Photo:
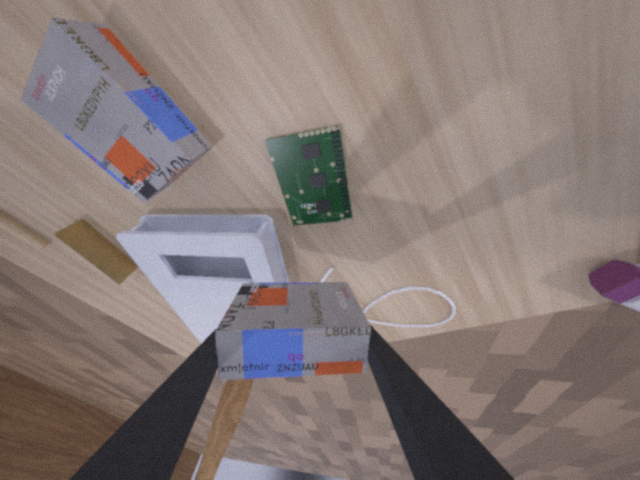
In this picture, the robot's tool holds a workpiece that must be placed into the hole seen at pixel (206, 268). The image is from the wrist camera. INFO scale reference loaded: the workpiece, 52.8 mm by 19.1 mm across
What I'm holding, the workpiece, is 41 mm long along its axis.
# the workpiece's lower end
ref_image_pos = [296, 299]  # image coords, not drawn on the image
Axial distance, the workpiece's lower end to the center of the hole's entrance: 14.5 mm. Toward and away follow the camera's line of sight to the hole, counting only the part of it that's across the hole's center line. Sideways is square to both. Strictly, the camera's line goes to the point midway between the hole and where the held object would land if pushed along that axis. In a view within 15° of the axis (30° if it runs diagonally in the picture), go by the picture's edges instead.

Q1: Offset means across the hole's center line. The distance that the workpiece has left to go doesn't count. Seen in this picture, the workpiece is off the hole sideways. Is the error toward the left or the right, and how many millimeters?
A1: Toward the right, 51 mm

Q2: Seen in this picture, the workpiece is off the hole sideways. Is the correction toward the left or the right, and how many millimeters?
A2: Toward the left, 51 mm

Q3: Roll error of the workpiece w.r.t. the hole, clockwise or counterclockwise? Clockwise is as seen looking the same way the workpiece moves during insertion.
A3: clockwise

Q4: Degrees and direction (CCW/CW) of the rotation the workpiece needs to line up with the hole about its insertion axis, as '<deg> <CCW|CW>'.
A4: 6 CCW

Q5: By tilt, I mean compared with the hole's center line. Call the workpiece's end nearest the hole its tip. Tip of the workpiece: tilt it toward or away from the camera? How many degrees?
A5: Toward, 30°

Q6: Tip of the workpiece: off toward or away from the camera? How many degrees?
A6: Away, 30°

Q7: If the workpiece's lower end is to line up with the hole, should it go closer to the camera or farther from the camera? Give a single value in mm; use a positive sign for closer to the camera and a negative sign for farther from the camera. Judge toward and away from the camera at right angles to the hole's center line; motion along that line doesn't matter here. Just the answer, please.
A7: -27

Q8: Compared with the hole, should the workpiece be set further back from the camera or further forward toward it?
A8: Further back
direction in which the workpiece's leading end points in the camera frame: [-0.10, -0.21, 0.97]
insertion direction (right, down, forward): [0.14, -0.62, 0.77]
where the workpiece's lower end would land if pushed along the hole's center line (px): [301, 278]
